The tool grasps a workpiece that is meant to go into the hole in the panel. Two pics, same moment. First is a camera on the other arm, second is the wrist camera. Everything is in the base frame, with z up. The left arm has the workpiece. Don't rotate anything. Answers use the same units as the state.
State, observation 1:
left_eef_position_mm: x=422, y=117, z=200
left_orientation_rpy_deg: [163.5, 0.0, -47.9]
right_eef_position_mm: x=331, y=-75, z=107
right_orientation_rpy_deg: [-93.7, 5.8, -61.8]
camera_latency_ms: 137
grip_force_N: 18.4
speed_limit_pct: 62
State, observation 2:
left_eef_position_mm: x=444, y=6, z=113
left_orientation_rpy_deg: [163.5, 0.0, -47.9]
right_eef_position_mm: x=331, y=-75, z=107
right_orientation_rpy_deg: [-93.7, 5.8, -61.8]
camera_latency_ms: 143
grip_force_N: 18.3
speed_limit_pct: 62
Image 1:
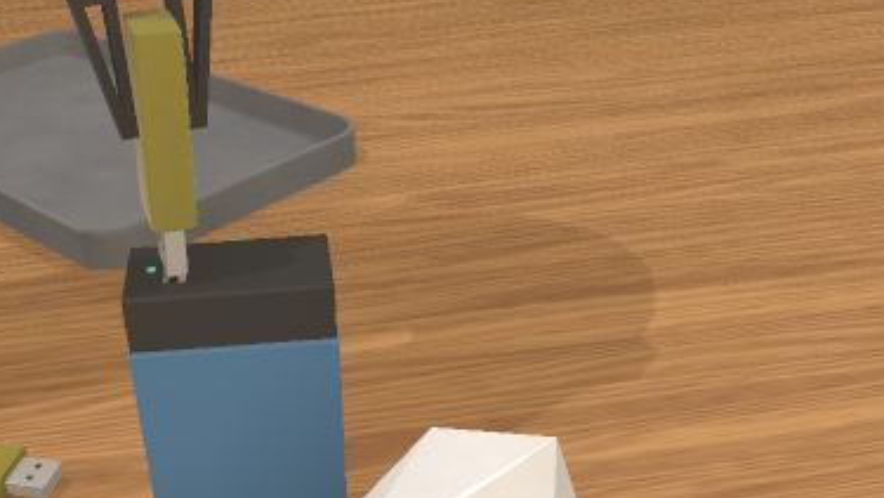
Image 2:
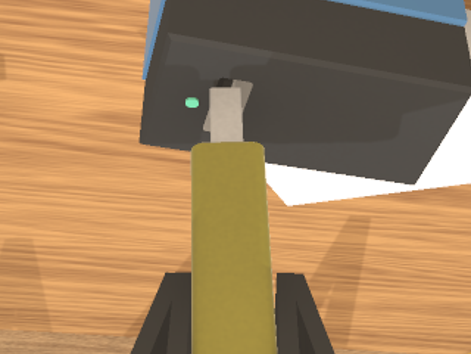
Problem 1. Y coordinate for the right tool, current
-75 mm
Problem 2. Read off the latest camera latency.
143 ms
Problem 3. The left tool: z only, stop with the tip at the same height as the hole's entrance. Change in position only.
x=0, y=0, z=-1
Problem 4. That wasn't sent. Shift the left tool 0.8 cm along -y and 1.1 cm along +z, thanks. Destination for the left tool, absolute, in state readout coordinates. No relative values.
x=444, y=-2, z=124
